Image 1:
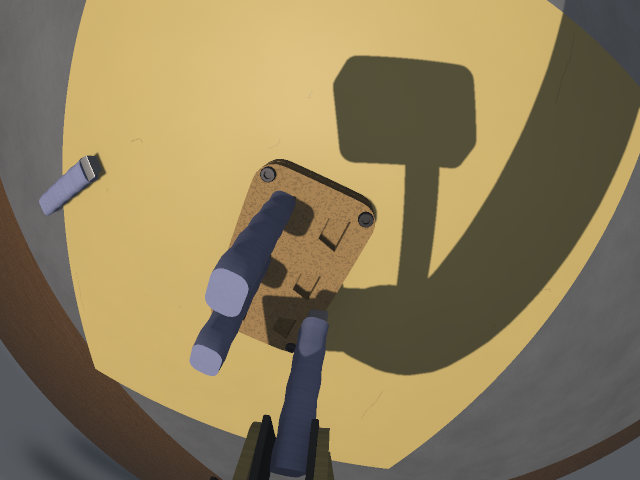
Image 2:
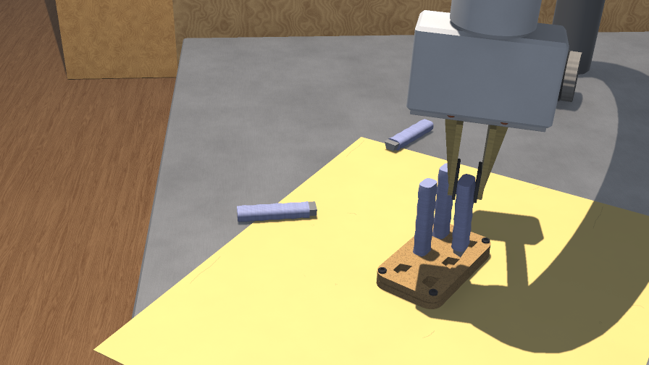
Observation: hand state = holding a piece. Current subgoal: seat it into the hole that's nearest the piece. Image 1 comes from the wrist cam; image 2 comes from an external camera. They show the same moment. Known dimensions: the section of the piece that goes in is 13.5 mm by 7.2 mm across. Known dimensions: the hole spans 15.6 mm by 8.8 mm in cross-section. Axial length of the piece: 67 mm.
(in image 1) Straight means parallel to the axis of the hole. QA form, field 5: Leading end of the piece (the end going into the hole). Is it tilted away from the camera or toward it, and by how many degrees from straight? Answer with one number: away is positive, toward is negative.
-9°

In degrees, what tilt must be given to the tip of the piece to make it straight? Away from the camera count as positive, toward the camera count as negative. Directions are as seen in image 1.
+9°

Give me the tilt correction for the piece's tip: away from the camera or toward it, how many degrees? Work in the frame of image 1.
Away from the camera, 9°

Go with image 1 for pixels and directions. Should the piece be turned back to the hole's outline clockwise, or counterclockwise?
clockwise

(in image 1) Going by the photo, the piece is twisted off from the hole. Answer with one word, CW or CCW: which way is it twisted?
CCW

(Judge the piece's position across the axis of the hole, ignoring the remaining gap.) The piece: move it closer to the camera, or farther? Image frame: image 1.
Closer

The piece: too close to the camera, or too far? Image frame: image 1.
Too far

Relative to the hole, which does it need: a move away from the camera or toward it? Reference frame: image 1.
toward

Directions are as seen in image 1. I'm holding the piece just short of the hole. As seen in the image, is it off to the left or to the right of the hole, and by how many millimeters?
To the right, 7.4 mm
